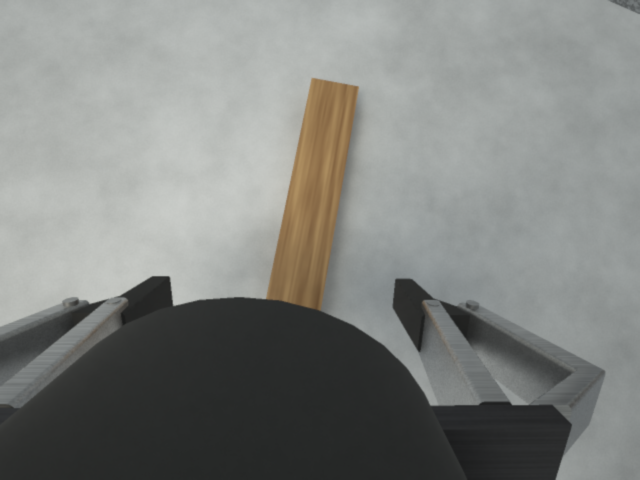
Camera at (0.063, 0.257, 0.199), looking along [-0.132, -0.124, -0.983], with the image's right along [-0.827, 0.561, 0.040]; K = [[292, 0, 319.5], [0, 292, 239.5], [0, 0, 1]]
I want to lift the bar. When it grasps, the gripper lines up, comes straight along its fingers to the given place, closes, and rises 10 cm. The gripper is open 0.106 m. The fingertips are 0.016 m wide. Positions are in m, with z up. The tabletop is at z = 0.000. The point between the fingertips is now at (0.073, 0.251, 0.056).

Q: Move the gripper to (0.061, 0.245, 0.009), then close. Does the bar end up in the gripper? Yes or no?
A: Yes

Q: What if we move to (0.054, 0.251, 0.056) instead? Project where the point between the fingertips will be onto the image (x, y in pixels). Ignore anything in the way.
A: (315, 271)
